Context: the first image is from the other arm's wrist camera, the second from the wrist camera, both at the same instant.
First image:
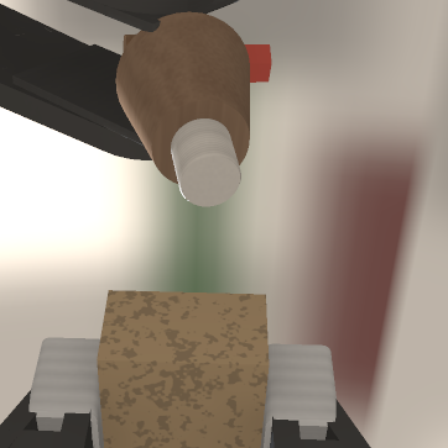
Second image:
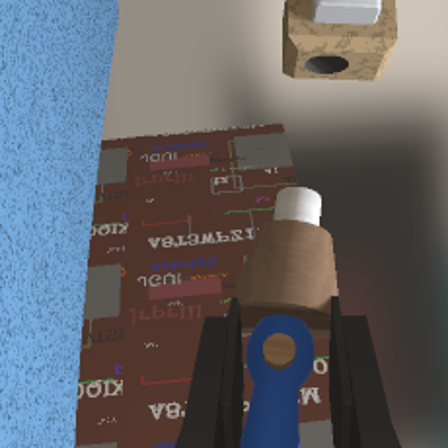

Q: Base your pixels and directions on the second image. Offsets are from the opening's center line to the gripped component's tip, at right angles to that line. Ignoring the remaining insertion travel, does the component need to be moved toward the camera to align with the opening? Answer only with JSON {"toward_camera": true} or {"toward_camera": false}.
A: {"toward_camera": true}
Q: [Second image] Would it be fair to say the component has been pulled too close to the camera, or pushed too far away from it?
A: pushed
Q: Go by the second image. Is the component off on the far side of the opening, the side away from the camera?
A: Yes
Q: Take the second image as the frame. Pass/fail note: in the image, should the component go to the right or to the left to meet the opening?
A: To the right
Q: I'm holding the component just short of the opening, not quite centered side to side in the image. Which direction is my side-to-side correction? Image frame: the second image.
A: Rightward.
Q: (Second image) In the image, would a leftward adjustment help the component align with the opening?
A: No
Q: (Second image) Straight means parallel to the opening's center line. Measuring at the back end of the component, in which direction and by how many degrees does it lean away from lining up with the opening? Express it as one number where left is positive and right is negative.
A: +7°
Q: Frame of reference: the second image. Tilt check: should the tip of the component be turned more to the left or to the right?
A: left
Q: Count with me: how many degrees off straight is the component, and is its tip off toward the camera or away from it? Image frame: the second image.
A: 12 degrees, away from the camera.
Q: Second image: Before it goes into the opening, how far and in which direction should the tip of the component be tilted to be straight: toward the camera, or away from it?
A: 12° toward the camera
